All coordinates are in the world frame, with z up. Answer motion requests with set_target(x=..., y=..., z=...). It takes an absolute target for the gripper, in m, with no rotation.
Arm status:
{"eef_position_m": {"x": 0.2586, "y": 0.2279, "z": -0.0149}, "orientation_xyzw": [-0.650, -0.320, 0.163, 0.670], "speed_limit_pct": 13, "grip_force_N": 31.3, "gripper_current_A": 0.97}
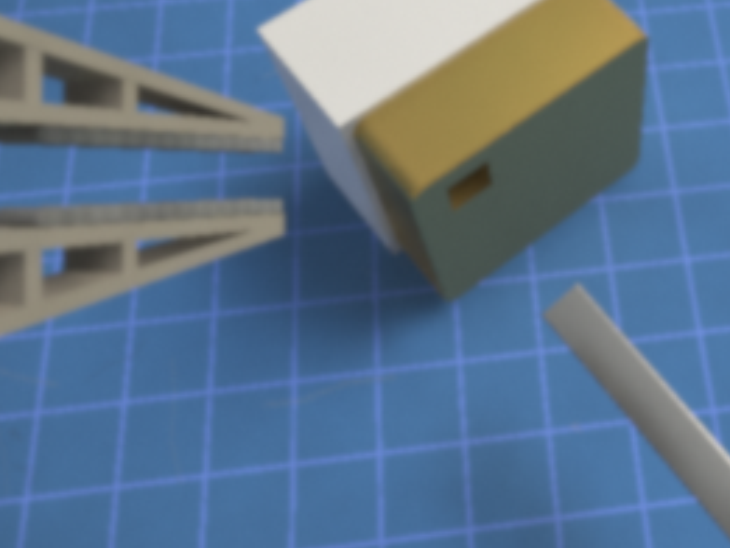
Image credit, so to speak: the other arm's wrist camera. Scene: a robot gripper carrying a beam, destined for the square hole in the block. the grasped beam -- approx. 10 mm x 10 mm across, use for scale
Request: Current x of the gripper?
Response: 0.2586
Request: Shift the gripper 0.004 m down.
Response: set_target(x=0.2586, y=0.2279, z=-0.0189)
